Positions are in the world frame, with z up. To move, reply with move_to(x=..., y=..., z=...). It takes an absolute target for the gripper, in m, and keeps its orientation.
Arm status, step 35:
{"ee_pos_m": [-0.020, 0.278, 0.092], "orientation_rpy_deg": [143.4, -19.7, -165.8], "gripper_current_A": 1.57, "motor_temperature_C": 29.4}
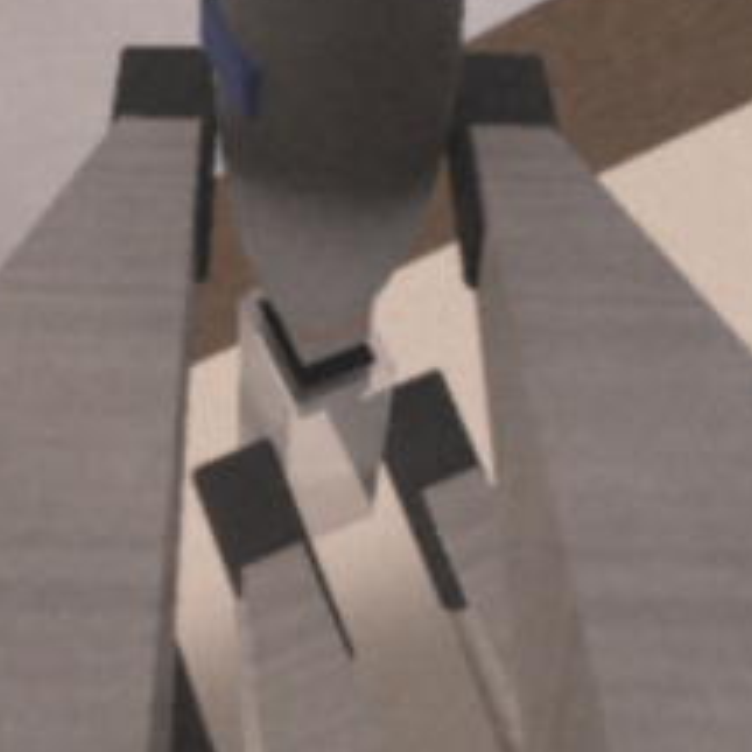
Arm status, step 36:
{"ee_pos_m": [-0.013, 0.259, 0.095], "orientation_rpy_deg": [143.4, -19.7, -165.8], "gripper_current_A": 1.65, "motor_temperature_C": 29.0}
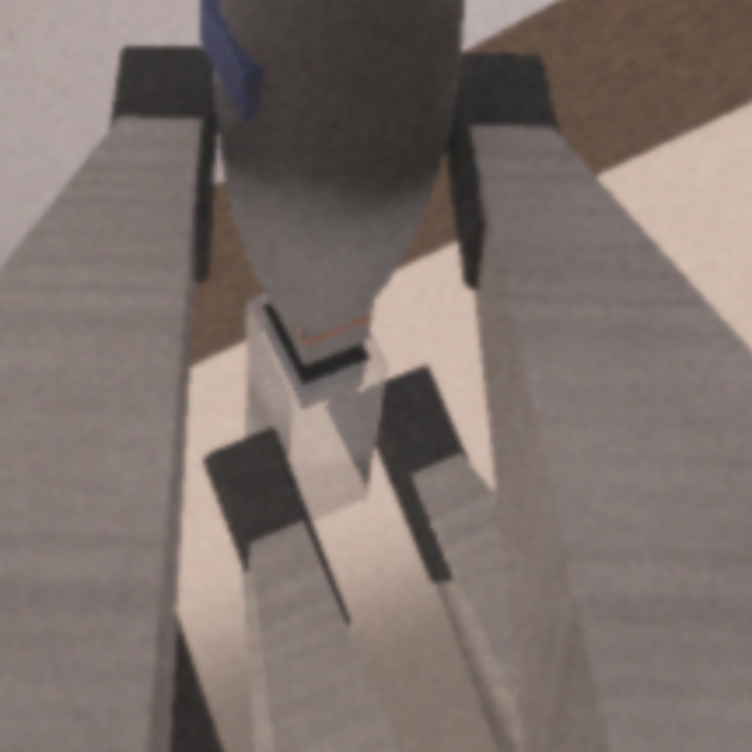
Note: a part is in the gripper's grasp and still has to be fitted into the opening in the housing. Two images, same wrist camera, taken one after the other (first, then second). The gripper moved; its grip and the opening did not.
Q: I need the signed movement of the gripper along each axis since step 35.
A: [0.007, -0.019, 0.003]
